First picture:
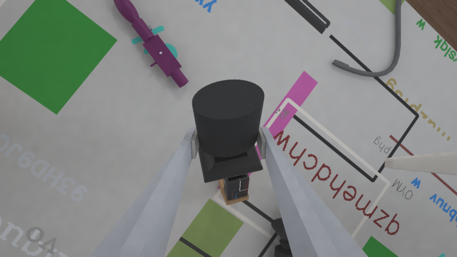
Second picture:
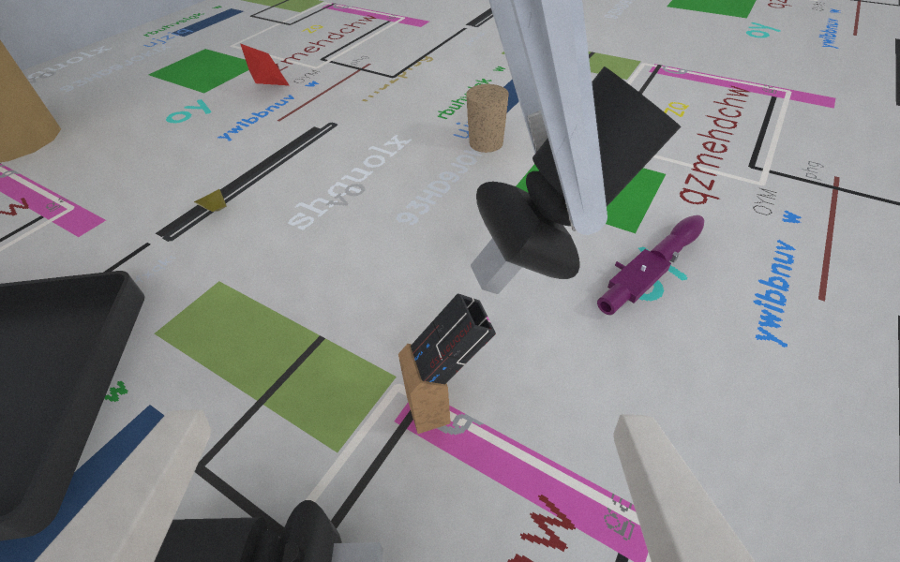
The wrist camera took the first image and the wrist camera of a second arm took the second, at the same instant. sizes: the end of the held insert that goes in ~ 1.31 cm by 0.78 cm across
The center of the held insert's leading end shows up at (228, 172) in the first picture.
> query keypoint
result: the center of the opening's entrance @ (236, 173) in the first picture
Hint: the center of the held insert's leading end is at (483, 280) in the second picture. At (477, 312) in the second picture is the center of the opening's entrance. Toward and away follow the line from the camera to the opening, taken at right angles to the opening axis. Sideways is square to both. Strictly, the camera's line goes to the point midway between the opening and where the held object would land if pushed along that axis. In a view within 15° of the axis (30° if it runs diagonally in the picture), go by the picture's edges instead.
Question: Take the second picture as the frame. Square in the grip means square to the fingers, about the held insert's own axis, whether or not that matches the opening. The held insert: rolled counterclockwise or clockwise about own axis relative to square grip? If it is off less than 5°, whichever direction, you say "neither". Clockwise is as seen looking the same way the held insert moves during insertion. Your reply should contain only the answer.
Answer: counterclockwise
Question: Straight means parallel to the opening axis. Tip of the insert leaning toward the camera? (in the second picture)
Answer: No
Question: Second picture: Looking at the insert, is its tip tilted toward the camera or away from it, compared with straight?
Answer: away
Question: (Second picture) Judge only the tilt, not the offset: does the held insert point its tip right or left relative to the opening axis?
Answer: right
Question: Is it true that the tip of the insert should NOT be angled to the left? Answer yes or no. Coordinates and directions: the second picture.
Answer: no
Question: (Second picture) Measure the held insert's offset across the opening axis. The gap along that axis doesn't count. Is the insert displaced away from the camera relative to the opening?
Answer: Yes
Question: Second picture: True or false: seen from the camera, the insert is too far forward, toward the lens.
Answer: False
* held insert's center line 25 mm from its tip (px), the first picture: (228, 155)
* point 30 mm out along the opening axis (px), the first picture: (236, 152)
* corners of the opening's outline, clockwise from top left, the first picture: (226, 171), (243, 167), (246, 176), (228, 181)
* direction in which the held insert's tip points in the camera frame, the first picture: [0.00, 0.57, 0.82]
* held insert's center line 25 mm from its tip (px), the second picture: (526, 229)
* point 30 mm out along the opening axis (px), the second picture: (531, 256)
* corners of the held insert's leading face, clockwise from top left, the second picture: (470, 266), (485, 271), (496, 294), (481, 289)
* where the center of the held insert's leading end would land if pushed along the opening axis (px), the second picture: (466, 298)
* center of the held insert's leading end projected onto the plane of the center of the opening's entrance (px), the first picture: (228, 179)
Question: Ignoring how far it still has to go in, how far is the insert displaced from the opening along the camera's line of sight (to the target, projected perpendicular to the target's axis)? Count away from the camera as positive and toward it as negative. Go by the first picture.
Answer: -4 mm
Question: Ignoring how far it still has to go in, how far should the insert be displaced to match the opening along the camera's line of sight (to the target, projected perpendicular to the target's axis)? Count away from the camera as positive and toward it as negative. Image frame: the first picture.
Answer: +4 mm
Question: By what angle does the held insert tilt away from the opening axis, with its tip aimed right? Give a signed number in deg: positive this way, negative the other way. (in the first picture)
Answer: -0.5
